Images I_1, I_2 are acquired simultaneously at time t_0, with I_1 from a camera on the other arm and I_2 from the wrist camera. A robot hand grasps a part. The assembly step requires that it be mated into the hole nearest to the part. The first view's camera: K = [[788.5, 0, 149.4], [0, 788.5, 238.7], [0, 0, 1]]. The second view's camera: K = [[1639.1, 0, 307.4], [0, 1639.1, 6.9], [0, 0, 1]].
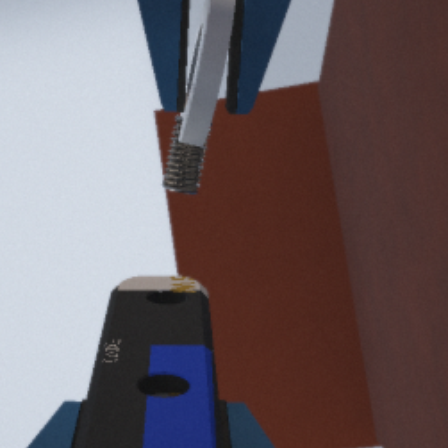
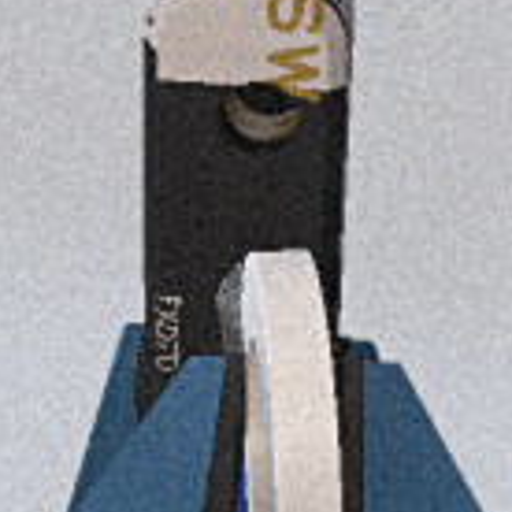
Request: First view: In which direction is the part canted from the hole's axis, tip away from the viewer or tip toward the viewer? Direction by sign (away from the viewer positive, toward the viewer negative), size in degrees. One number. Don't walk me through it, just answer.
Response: -4
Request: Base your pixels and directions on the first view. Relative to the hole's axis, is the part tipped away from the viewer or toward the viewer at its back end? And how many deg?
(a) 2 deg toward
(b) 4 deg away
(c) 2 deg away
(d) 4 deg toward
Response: b
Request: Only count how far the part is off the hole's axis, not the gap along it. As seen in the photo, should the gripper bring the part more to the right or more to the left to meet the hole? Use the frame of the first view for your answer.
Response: It should bring it more to the left.
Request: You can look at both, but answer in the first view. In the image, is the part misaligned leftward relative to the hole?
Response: No
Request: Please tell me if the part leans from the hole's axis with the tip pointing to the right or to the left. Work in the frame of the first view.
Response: left
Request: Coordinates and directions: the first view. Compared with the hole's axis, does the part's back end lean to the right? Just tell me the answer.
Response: yes
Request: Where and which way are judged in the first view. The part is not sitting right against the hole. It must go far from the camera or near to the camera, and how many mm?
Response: Far from the camera, by 6 mm.
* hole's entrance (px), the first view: x=167, y=296
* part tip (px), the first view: x=179, y=189
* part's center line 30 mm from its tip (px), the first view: x=210, y=42
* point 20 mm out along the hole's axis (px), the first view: x=166, y=209
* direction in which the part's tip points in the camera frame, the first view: [-0.19, 0.96, 0.22]
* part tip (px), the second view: x=256, y=295
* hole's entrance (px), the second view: x=259, y=119
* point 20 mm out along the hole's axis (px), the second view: x=237, y=207
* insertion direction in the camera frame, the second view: [0.08, -0.37, 0.93]
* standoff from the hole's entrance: 26 mm
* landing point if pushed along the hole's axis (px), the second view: x=282, y=172
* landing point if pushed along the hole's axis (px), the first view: x=179, y=307
